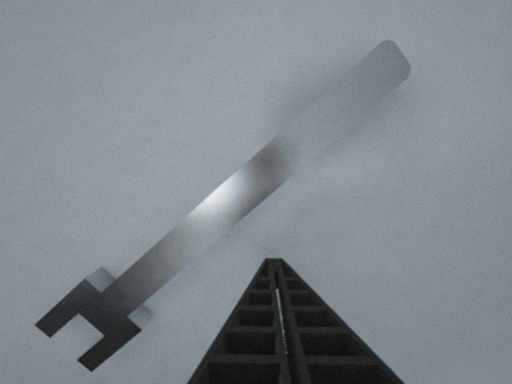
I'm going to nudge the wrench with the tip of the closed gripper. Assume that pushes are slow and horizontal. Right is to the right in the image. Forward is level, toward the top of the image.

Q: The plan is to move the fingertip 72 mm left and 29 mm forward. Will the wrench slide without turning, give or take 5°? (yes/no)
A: yes
